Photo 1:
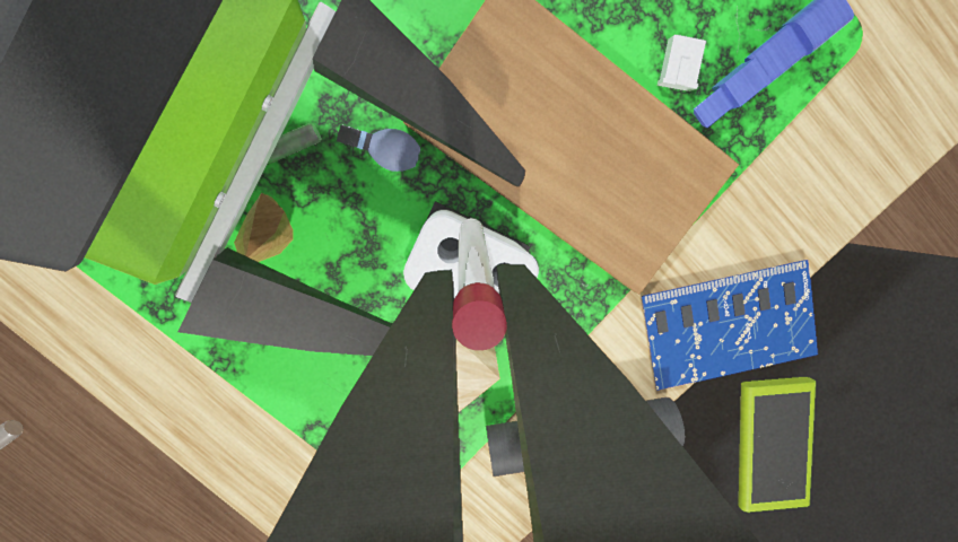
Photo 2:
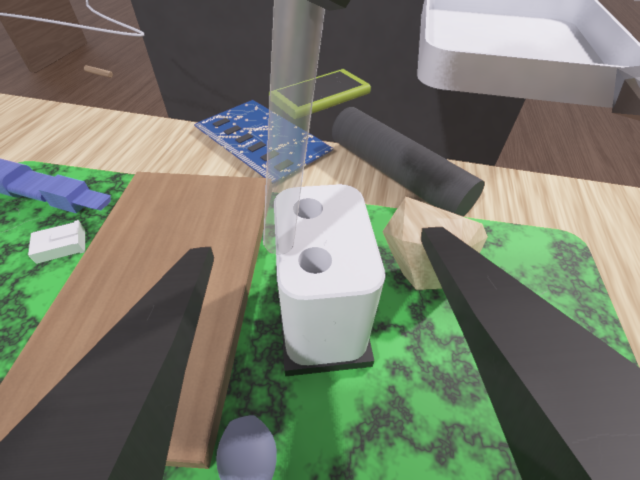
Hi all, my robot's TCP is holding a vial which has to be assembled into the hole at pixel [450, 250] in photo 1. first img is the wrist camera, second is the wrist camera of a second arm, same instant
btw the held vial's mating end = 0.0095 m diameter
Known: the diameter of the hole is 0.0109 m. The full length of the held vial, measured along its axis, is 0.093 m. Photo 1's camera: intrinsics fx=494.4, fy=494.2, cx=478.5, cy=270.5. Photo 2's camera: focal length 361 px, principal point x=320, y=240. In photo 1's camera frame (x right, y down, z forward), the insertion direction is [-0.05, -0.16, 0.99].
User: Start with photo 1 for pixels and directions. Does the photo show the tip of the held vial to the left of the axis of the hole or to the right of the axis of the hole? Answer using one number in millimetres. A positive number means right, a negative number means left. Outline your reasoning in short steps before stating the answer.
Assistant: Tip at x=471, y=230, hole at x=450, y=250
Gap along the axis ≈ 4.5 mm
Pushed straight in, it lands at x=470, y=229
Its miss has a component of 20.3 px right
Scale that way ≈ 2.5 px/mm
Offset = 20.3 / 2.5 = 8.1 mm
Answer: 8.1
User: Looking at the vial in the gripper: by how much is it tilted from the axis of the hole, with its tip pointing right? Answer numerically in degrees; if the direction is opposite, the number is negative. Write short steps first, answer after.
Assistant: Tip at x=471, y=230
50 mm back along its center line: x=474, y=267
If it were straight, that would be at x=477, y=244
The difference has a component of 2.9 px left
At about 3.43 px/mm, that's 2.9 / 3.43 = 0.8 mm
Its back end leans asin(0.8 / 50) = 1° that way, so its tip points right
Answer: 1
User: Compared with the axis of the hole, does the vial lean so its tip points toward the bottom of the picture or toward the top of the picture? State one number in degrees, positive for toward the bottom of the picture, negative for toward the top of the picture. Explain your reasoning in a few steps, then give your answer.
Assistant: Tip at x=471, y=230
50 mm back along its center line: x=474, y=267
If it were straight, that would be at x=477, y=244
The difference has a component of 23.4 px toward the bottom of the picture
At about 3.4 px/mm, that's 23.4 / 3.4 = 6.9 mm
Its back end leans asin(6.9 / 50) = 8° that way, so its tip points toward the top of the picture
Answer: -8
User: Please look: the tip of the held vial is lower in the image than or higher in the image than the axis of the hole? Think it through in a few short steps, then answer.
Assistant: Tip at x=471, y=230, hole at x=450, y=250
Gap along the axis ≈ 4.5 mm
Pushed straight in, it lands at x=470, y=229
Its miss has a component of 21.1 px toward the top of the picture
Scale that way ≈ 2.49 px/mm
Offset = 21.1 / 2.49 = 8.5 mm
Answer: higher
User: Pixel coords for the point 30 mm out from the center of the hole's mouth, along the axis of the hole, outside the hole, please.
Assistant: x=450, y=261
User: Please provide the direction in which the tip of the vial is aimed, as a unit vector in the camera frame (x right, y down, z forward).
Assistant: [-0.03, -0.30, 0.95]
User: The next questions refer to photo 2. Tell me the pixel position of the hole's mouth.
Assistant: x=315, y=259
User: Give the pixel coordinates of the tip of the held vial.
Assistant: x=278, y=244
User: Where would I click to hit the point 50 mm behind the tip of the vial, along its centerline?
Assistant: x=292, y=84
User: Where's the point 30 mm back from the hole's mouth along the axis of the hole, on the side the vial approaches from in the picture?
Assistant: x=315, y=186
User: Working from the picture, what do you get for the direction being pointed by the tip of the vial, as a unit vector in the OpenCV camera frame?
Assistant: [-0.14, 0.70, 0.70]
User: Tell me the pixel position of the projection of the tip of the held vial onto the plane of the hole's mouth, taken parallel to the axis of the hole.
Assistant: x=279, y=253
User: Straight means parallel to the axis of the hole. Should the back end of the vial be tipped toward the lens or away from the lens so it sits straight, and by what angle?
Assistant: Toward the lens, 3°
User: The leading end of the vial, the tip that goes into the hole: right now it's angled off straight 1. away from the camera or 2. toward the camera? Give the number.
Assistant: 2
